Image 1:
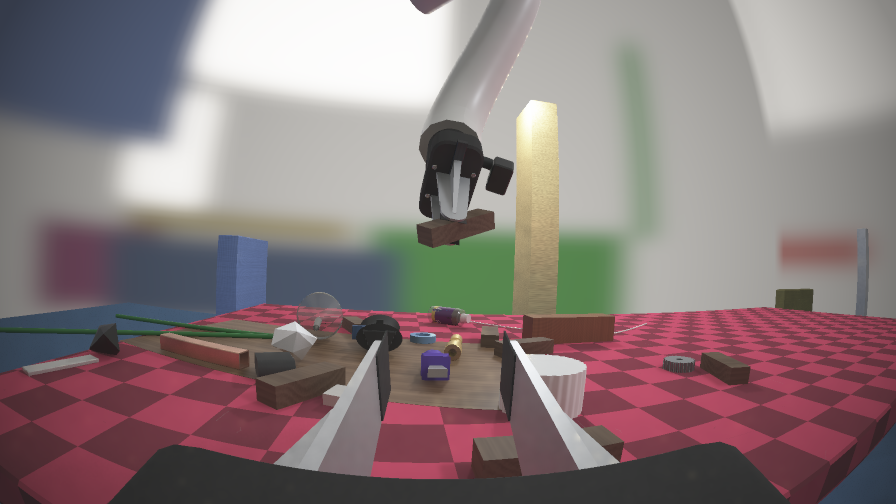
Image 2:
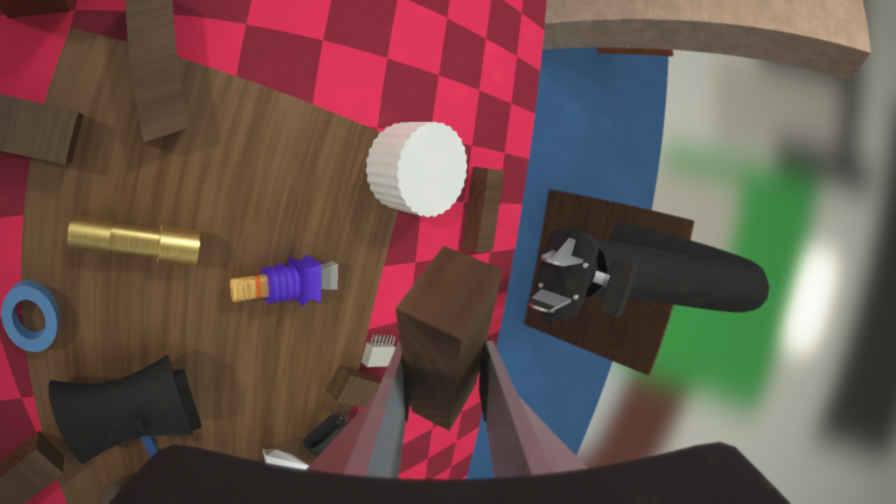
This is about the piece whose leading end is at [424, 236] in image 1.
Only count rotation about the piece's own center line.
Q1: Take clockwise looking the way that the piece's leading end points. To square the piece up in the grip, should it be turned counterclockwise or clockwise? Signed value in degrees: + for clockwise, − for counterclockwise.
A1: -29
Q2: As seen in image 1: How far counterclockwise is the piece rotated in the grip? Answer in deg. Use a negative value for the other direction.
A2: 29
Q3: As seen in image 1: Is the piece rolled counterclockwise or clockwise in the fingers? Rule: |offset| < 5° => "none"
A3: Counterclockwise
